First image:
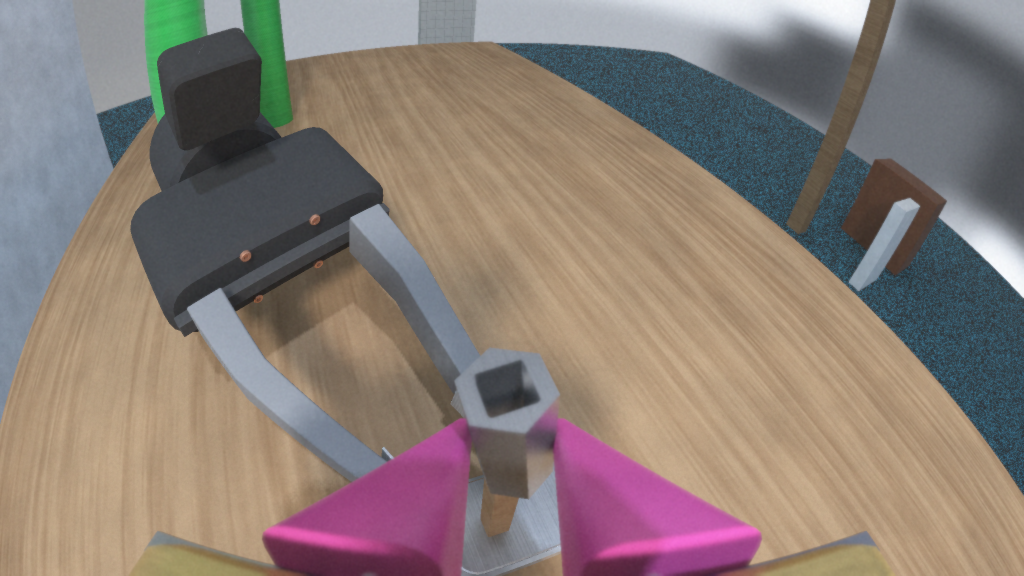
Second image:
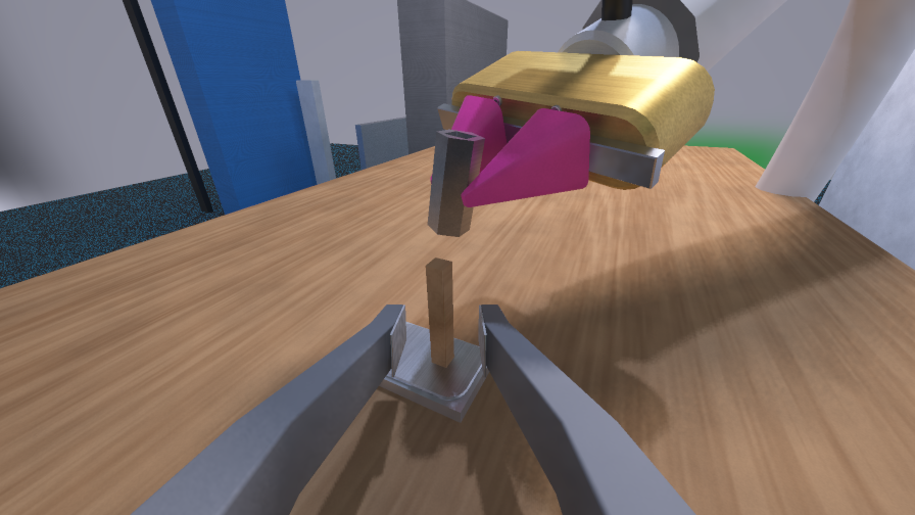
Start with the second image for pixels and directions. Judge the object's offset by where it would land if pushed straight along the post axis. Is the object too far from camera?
Yes

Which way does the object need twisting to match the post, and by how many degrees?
Counterclockwise, 2.3°

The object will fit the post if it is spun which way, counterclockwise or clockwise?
counterclockwise

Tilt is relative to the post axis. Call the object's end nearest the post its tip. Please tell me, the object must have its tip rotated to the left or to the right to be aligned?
To the right.

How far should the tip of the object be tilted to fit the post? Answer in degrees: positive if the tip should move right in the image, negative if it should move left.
+8.1°

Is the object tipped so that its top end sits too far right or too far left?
right

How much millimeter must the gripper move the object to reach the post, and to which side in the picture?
4.9 mm to the left

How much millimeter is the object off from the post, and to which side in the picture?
4.9 mm to the right

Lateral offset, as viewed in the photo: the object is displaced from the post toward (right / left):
Right

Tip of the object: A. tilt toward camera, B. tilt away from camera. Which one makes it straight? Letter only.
A
